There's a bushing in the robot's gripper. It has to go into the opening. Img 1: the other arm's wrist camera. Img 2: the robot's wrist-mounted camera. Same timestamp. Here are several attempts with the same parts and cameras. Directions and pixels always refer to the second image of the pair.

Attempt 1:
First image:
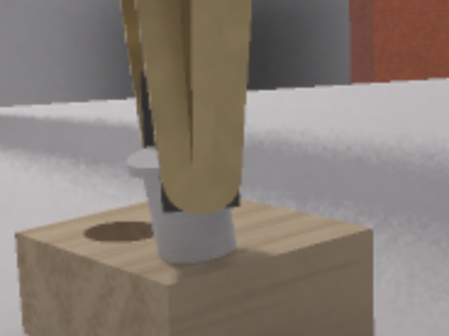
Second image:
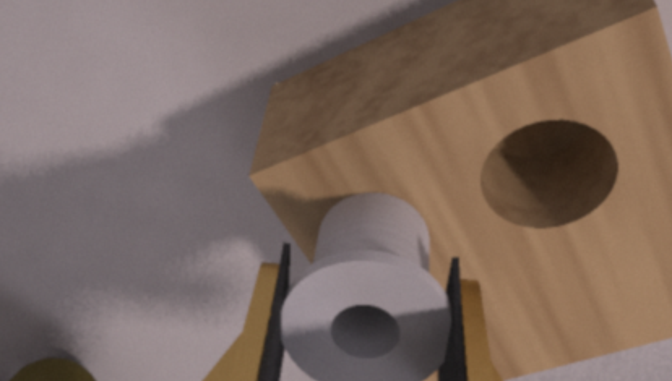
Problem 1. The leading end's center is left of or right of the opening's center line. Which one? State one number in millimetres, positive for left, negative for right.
21.3
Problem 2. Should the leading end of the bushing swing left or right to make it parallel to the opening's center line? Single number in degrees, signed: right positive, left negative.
0
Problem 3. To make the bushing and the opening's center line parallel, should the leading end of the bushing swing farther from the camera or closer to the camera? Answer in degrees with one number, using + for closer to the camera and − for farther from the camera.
7

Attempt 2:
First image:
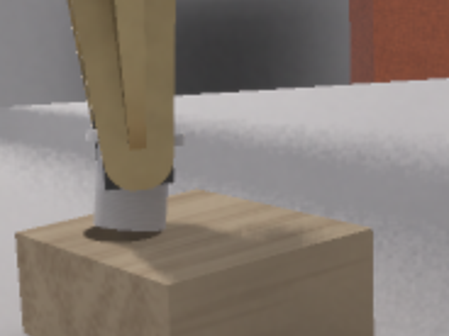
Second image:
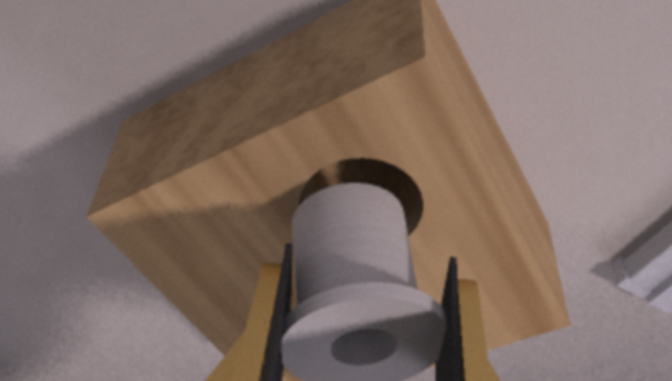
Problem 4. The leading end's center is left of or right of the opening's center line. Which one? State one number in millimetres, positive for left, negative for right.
1.6
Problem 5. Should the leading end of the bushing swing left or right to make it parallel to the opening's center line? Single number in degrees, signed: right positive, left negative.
7
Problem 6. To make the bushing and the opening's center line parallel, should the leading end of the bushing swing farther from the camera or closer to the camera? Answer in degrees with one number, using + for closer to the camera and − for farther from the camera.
-8

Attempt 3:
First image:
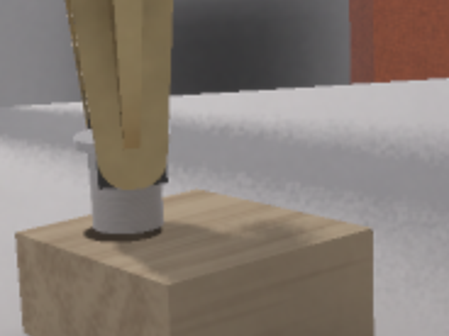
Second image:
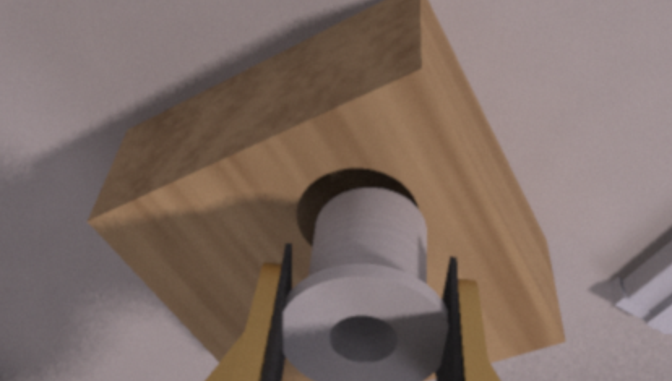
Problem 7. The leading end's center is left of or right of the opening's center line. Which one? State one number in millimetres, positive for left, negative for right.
-1.8
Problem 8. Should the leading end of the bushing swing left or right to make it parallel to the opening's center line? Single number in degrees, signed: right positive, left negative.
-1
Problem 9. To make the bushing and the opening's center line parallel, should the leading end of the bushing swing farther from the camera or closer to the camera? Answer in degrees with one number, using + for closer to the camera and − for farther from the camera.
1

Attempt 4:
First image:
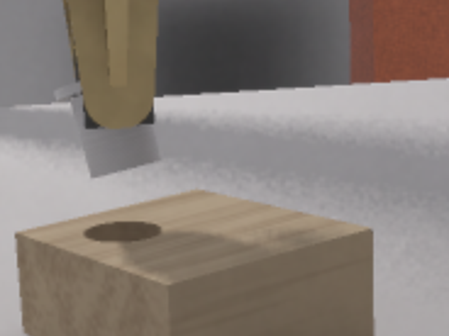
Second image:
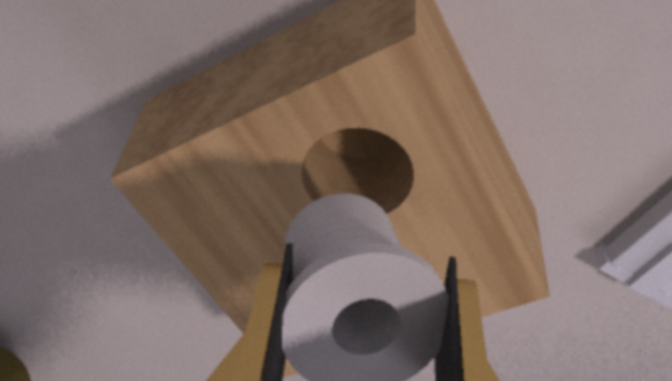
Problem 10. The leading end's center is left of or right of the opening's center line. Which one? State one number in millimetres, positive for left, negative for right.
1.5
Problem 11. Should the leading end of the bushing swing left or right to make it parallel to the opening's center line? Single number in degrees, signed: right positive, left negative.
12
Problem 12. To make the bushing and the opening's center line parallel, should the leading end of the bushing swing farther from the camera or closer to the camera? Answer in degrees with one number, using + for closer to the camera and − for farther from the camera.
11

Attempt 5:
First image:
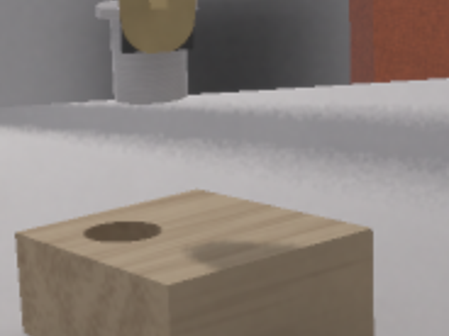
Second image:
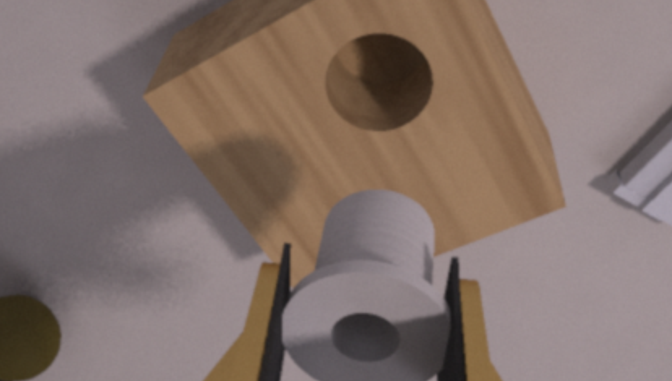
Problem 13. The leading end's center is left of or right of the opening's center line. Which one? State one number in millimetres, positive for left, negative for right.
-1.3
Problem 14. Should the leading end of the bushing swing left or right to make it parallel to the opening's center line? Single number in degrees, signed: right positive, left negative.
-3
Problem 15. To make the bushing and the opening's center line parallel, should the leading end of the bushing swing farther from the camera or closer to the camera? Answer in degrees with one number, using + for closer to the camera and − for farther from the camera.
0
